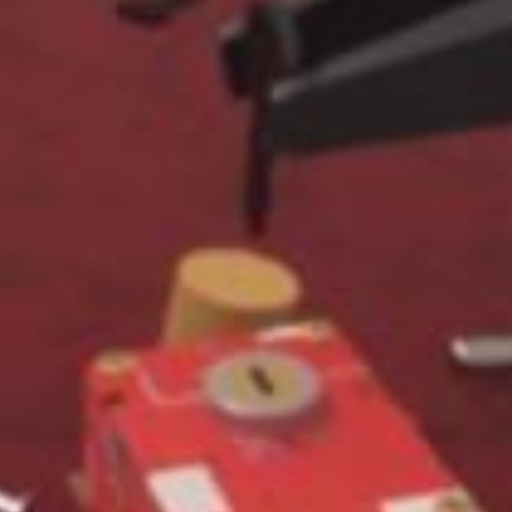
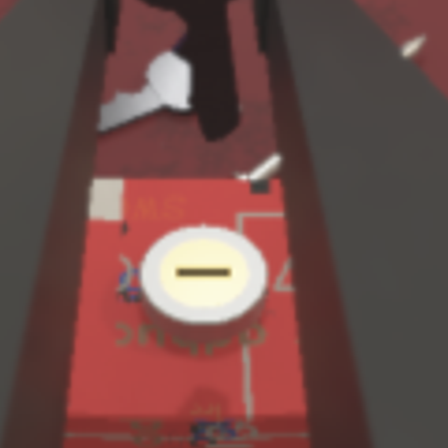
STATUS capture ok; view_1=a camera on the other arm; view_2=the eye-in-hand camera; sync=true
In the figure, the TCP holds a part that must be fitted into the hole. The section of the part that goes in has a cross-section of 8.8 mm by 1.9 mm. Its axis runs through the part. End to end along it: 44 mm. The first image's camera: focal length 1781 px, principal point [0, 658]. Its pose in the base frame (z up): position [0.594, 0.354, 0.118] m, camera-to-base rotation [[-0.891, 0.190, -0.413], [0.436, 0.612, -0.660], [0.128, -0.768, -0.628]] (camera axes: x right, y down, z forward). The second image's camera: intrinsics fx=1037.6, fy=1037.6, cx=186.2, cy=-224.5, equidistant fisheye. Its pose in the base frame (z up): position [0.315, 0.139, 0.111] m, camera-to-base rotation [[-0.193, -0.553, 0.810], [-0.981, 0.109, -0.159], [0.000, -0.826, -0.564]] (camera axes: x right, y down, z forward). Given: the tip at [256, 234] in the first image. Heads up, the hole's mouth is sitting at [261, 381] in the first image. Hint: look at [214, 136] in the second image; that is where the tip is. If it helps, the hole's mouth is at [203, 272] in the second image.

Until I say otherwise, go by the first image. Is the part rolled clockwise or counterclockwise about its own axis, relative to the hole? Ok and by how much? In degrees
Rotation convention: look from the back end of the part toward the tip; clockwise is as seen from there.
0 deg
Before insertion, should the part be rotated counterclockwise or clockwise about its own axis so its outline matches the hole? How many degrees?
0 deg
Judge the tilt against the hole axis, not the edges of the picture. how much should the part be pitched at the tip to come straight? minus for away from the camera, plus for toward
+8°
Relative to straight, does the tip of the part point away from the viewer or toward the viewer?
away
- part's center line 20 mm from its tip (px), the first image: [264, 137]
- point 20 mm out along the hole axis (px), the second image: [205, 197]
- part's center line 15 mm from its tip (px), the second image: [203, 61]
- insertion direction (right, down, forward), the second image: [0.00, 0.90, 0.43]
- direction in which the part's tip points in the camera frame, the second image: [0.12, 0.92, 0.38]
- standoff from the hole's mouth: 30.7 mm
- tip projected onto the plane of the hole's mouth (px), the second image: [211, 259]
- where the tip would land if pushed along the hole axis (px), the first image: [244, 380]
